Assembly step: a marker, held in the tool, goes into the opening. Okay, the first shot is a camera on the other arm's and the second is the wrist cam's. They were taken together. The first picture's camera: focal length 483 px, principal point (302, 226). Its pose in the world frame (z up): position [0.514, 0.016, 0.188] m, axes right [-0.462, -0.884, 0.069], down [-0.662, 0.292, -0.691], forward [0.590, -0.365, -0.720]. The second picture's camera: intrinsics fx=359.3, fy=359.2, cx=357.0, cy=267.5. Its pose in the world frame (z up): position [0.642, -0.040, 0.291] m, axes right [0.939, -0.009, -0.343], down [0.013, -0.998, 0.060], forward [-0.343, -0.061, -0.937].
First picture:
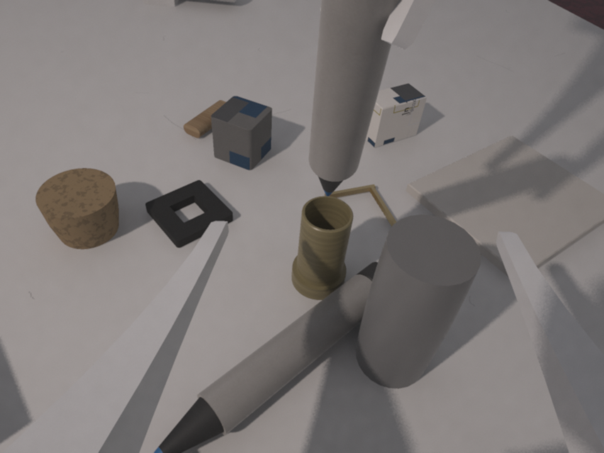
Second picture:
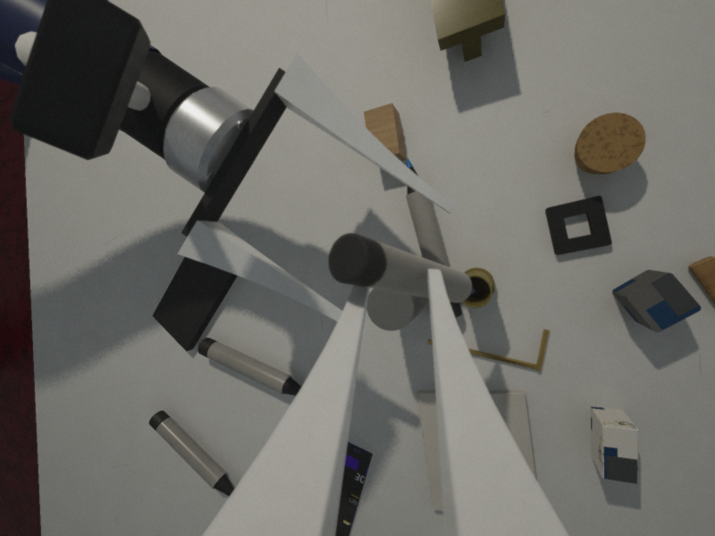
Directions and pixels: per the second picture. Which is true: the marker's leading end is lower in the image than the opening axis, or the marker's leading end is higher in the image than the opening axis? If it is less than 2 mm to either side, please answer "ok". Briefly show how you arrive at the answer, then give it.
Leading end at (473, 291), opening at (474, 291)
Gap along the axis ≈ 11.4 mm
Pushed straight in, it lands at (474, 289)
Its miss has a component of 2.3 px toward the top of the picture
Scale that way ≈ 1.52 px/mm
Offset = 2.3 / 1.52 = 1.5 mm
Answer: ok
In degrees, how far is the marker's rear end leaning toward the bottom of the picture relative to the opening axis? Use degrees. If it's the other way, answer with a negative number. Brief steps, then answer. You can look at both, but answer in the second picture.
Leading end at (473, 291)
50 mm back along its center line: (439, 282)
If it were straight, that would be at (469, 303)
The difference has a component of 19.0 px toward the top of the picture
At about 1.97 px/mm, that's 19.0 / 1.97 = 9.6 mm
Its rear end leans asin(9.6 / 50) = 11° that way, so its leading end points toward the bottom of the picture
Answer: -11
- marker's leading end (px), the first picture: (327, 194)
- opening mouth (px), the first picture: (327, 213)
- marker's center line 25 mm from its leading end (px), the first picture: (333, 162)
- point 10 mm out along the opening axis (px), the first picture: (330, 195)
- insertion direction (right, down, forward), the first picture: [-0.07, 0.69, 0.72]
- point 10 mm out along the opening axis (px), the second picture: (473, 293)
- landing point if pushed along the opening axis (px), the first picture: (324, 214)
